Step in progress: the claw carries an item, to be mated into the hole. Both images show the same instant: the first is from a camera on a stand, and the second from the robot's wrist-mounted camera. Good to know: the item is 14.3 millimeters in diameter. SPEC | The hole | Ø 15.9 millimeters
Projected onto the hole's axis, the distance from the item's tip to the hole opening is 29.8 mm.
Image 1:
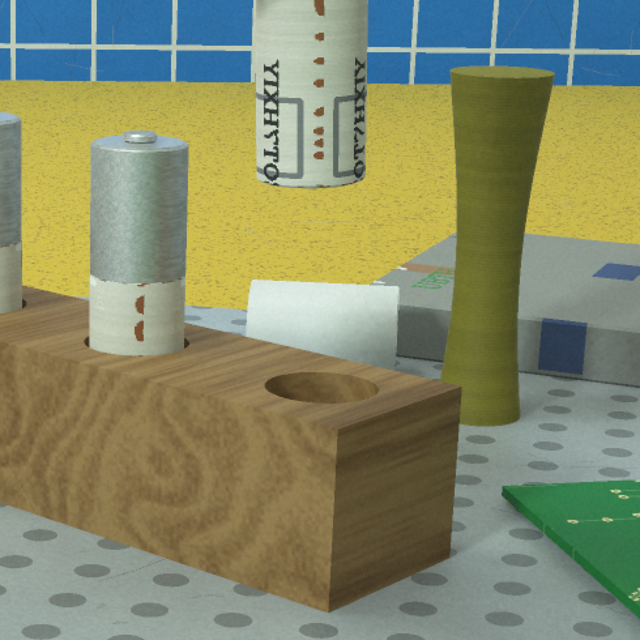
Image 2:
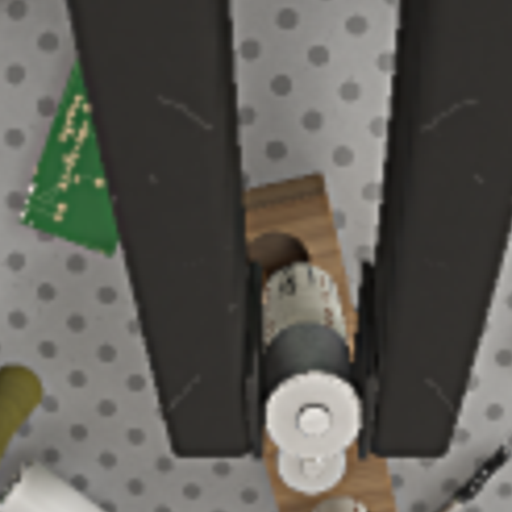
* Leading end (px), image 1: (310, 179)
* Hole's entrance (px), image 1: (321, 387)
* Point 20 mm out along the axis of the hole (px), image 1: (328, 245)
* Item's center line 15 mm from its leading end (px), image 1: (311, 63)
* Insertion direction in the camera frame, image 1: [-0.01, 0.95, 0.31]
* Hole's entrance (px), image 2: (275, 265)
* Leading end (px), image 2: (300, 298)
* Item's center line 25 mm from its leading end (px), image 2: (306, 349)
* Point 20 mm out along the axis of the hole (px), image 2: (272, 294)
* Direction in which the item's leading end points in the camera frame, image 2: [-0.04, -0.52, 0.85]
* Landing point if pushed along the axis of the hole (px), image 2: (300, 255)
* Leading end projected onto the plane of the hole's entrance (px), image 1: (301, 397)
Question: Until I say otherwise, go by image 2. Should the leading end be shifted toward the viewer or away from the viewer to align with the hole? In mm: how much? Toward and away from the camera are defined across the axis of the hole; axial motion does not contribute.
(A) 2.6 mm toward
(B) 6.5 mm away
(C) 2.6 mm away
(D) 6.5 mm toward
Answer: C
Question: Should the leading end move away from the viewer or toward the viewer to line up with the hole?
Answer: Away
